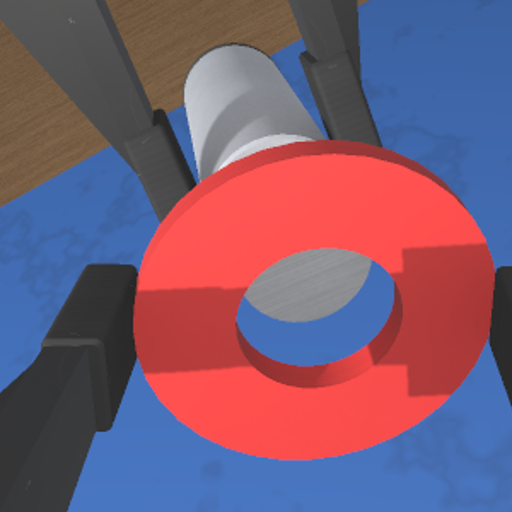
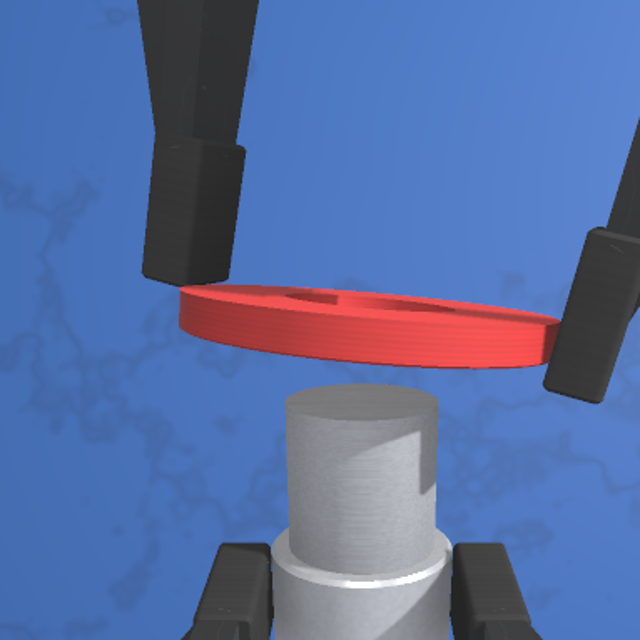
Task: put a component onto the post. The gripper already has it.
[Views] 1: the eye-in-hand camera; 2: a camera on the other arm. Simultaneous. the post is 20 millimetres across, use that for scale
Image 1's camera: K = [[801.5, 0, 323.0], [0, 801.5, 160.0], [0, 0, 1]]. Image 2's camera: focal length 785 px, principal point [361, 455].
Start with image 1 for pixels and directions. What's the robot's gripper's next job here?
Swing the component's back end 5° to the right and 3° toward the viewer, pivoting on its leading end. Move the component 0.7 mm to the right and 1.9 mm toward the viewer. Then push it straight on.
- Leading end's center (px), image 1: [315, 300]
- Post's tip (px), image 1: [304, 261]
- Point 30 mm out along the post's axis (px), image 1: [357, 385]
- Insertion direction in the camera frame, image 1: [-0.21, -0.34, 0.92]
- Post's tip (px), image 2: [361, 400]
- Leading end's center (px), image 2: [367, 338]
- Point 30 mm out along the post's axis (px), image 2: [361, 154]
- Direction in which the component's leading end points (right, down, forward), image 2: [-0.08, 0.96, 0.25]
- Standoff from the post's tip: 7.8 mm
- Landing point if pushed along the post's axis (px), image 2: [367, 396]
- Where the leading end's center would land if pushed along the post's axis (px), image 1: [304, 273]
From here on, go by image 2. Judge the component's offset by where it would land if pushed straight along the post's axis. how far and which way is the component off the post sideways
0.7 mm right
